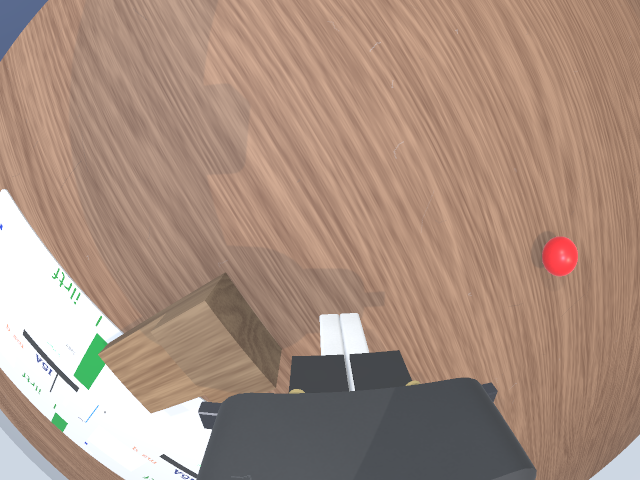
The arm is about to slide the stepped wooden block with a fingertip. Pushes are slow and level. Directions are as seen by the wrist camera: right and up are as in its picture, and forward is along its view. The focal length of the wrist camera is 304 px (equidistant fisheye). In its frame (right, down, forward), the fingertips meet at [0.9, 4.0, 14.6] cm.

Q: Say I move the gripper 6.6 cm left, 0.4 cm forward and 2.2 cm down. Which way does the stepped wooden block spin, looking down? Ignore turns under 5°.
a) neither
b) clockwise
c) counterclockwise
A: a
